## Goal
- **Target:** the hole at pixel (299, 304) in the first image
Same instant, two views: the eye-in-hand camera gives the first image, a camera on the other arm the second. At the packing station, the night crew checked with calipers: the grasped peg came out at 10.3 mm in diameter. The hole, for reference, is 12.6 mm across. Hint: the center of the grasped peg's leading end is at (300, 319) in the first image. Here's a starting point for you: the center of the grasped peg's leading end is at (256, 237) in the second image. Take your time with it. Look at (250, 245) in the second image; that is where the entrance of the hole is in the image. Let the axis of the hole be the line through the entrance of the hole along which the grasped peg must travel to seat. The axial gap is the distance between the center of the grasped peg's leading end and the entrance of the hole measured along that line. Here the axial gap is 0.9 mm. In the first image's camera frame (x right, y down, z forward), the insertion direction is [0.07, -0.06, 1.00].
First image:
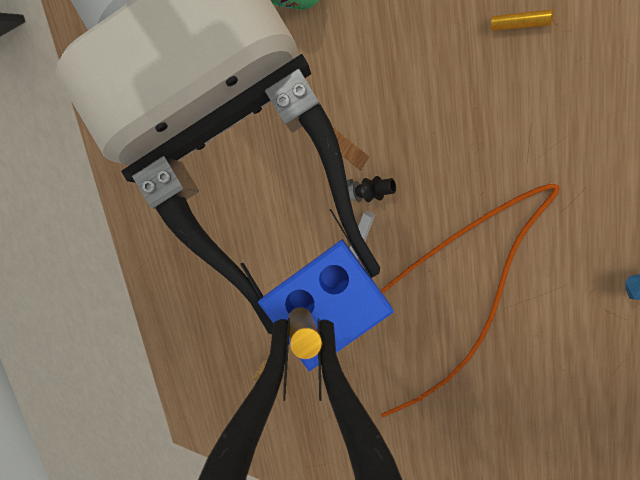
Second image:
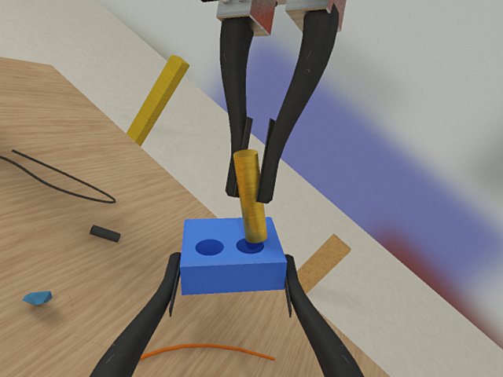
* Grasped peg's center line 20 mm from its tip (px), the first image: (302, 329)
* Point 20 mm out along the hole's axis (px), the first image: (294, 315)
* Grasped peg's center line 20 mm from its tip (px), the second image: (251, 198)
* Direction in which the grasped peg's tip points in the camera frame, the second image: [0.12, 0.91, 0.39]
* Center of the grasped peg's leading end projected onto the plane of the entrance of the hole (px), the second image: (256, 238)
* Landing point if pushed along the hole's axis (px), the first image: (300, 318)

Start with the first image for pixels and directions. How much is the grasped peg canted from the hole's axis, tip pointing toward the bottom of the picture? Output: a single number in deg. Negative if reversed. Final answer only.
+2

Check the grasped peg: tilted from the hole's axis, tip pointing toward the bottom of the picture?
Yes

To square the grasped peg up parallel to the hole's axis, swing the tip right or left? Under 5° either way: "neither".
Right

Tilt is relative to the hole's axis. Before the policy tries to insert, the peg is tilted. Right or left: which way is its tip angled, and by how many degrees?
Left, 9 degrees

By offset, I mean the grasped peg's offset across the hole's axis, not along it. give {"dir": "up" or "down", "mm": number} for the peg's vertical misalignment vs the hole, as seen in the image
{"dir": "down", "mm": 6}

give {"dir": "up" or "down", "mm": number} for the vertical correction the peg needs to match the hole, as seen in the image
{"dir": "up", "mm": 6}
